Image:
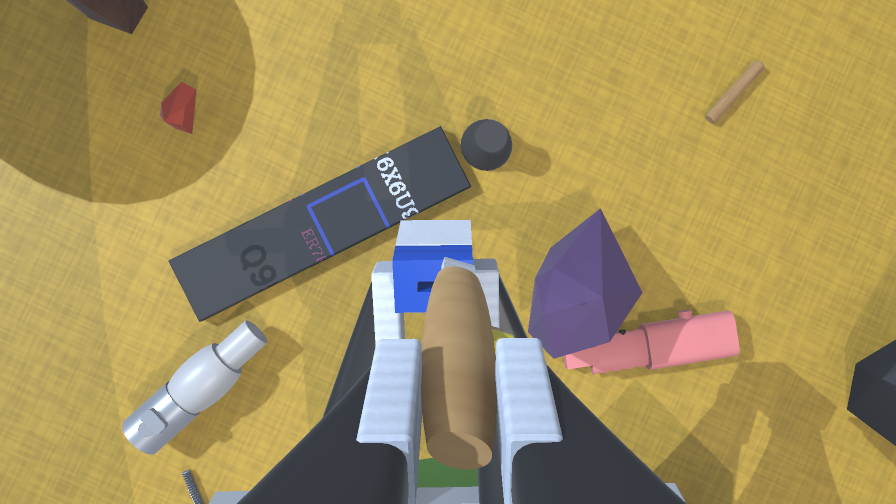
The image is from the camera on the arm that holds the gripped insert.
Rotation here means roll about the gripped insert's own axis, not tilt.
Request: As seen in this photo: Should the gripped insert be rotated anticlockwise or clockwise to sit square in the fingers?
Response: Anticlockwise

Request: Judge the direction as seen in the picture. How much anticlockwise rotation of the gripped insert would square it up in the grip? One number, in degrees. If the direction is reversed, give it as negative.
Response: 18

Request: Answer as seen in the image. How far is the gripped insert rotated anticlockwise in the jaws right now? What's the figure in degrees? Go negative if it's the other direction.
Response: -18
